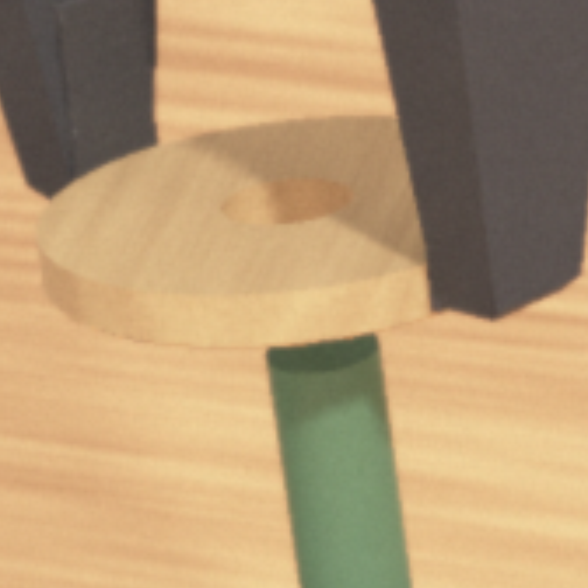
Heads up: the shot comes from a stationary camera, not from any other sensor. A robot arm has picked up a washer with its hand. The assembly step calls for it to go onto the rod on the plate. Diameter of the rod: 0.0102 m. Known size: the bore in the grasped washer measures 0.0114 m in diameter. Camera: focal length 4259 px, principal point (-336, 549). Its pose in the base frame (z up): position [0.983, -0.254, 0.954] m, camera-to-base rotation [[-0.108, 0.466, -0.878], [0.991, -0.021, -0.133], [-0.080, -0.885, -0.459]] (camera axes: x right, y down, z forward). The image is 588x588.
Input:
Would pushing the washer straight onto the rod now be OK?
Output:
Not yet. Shift the washer 1.4 mm to the right and 1.3 mm away from the viewer. Then push it straight on.

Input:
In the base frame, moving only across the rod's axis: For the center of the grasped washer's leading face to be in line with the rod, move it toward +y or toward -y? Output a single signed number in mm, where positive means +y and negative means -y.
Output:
1.4

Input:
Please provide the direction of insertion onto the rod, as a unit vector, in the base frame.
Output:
[0.02, 0.12, -0.99]

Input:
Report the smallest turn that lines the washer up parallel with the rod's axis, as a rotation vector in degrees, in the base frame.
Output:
[2, 2, 0]

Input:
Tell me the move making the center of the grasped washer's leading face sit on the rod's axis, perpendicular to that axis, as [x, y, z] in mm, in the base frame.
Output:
[-1.3, 1.4, 0.1]

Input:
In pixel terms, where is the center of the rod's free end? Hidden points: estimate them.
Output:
(322, 348)

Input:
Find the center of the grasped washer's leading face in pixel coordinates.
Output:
(292, 253)

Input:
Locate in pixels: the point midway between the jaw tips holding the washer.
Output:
(290, 243)

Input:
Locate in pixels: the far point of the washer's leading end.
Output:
(280, 170)

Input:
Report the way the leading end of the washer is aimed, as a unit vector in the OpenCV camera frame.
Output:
[0.16, 0.91, 0.39]

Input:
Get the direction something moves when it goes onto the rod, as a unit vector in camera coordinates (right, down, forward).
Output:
[0.19, 0.89, 0.42]

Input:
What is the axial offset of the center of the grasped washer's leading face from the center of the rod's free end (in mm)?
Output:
9.9

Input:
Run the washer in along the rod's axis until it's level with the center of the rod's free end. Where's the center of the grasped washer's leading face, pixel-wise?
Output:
(307, 356)

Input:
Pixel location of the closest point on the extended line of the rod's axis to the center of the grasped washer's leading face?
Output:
(307, 245)
